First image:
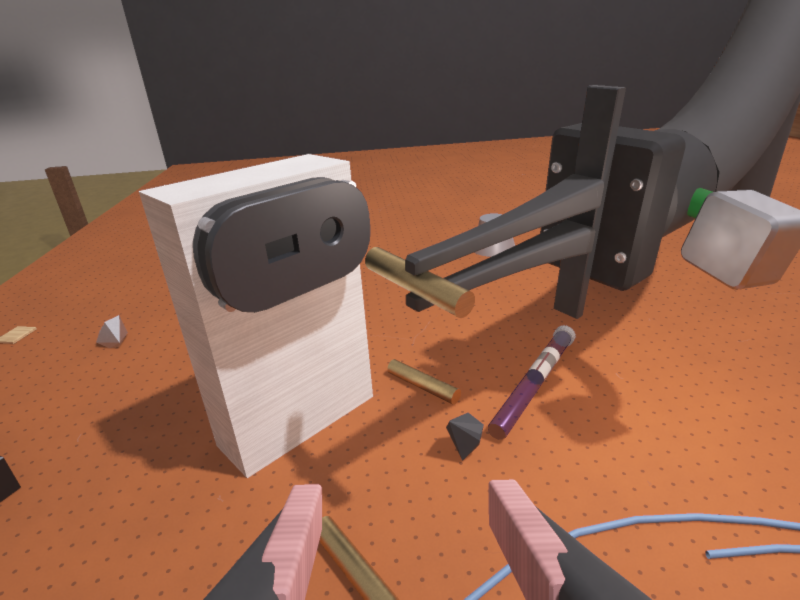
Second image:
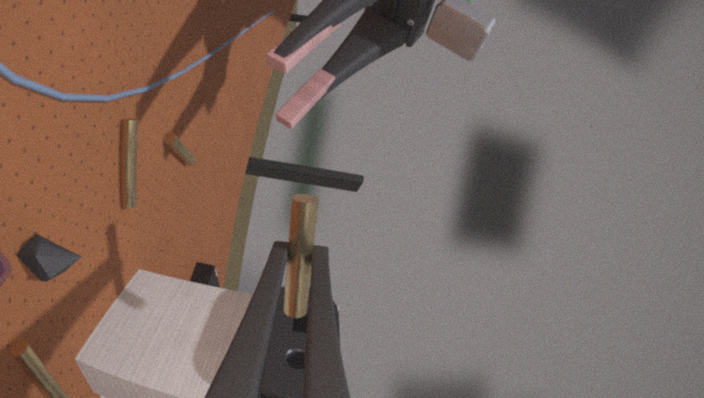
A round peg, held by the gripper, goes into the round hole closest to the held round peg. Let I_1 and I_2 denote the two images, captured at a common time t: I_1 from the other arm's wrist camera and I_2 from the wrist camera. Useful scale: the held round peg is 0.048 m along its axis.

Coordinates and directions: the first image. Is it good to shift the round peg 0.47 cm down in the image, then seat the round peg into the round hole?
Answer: Not yet. That move goes the wrong way. Swing the round peg's tail end 5° up in the image and 3° away from the camera, pivoting on its tip. Move the round peg 0.47 cm up in the image. Then guide it straight in.
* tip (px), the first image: (374, 258)
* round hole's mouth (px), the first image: (332, 231)
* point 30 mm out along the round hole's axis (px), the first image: (380, 247)
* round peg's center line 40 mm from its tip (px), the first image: (447, 295)
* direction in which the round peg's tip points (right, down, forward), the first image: [-0.64, -0.37, 0.68]
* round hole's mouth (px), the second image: (297, 358)
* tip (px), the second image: (295, 310)
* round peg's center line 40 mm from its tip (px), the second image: (303, 220)
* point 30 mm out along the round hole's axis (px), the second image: (305, 313)
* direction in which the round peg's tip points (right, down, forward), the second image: [-0.14, 0.94, 0.31]
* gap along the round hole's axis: 2.89 cm
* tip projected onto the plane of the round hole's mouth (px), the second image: (289, 353)
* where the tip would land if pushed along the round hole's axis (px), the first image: (329, 242)

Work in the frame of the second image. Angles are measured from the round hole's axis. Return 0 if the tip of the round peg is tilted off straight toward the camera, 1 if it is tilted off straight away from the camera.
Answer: 0

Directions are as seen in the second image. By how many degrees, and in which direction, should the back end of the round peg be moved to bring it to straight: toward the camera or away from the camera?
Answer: 5°, toward the camera
